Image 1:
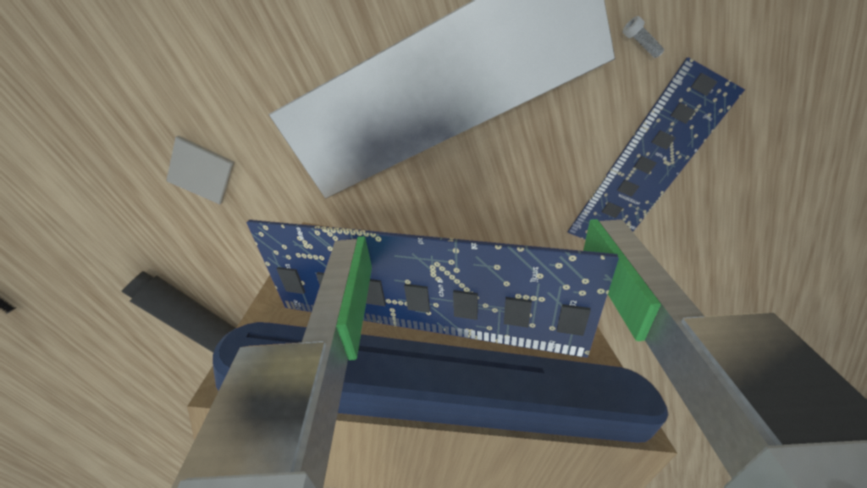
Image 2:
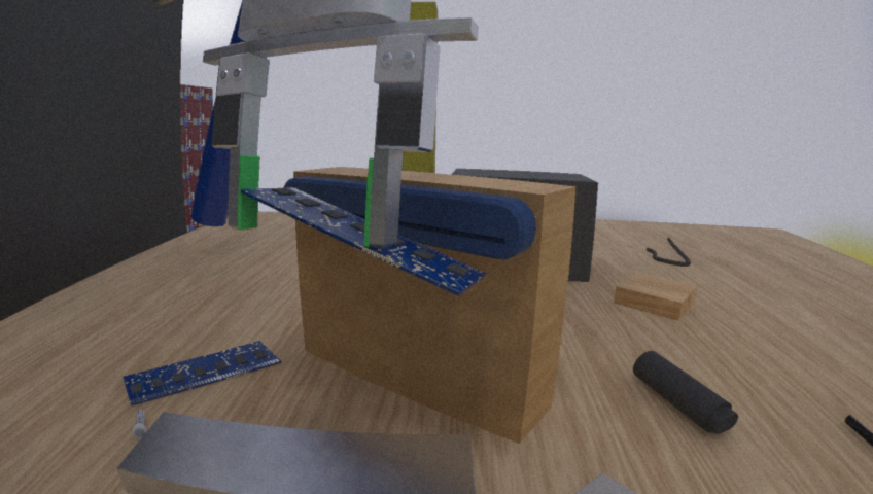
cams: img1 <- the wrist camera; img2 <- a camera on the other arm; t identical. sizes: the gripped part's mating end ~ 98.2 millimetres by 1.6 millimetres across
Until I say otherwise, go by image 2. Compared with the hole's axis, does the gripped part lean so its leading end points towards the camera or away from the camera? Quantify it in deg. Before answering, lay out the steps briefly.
Leading end at (380, 228)
30 mm back along its center line: (343, 234)
If it were straight, that would be at (326, 240)
The difference has a component of 15.1 px towards the camera
At about 1.72 px/mm, that's 15.1 / 1.72 = 8.8 mm
Its rear end leans asin(8.8 / 30) = 17° that way, so its leading end points away from the camera
Answer: 17 degrees away
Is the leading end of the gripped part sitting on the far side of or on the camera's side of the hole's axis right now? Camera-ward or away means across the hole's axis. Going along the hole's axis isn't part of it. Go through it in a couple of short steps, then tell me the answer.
Image 2: leading end at (380, 228), hole at (404, 224)
Image 1: leading end at (420, 328), hole at (403, 353)
Let g be the gap along the axis, d the offset away from image 2's camera, and s the offset downward in image 2
s ≈ -0.9 mm
In image 2 it looks 10.3 mm out along the axis: 0.66 g + 0.75 d = 10.3
In image 1 it looks 3.5 mm across the axis (right is positive): 0.9 d - 0.43 s = 3.5
Solving: g = 11.7 mm, d = 3.5 mm
Answer: far side
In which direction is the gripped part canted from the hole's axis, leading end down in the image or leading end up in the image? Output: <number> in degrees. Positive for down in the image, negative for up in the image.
1
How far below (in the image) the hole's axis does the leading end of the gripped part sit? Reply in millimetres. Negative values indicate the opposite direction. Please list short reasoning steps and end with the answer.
Leading end at (380, 228), hole at (404, 224)
Gap along the axis ≈ 11.7 mm
Pushed straight in, it lands at (398, 223)
Its miss has a component of 2.1 px up in the image
Scale that way ≈ 2.27 px/mm
Offset = 2.1 / 2.27 = 0.9 mm
Answer: -0.9
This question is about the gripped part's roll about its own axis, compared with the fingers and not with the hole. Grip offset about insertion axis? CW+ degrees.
+16°
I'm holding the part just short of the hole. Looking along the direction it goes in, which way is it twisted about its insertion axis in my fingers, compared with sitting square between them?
Clockwise
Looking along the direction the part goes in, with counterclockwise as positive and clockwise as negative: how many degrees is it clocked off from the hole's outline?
-16°
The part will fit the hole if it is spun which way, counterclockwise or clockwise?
counterclockwise
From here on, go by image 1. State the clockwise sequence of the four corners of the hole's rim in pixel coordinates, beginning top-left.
(255, 332), (537, 367), (539, 372), (252, 338)
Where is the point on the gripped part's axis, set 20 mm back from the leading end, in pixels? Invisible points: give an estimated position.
(413, 281)
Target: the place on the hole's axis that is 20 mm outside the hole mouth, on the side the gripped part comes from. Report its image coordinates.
(413, 307)
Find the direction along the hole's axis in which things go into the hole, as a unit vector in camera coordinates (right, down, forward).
[-0.20, 0.85, 0.49]
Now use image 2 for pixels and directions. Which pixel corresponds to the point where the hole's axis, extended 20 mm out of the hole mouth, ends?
(372, 232)
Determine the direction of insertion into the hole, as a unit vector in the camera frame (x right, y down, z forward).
[0.59, -0.19, 0.79]
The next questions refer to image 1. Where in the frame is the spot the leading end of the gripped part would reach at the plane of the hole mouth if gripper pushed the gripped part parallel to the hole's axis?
(413, 354)
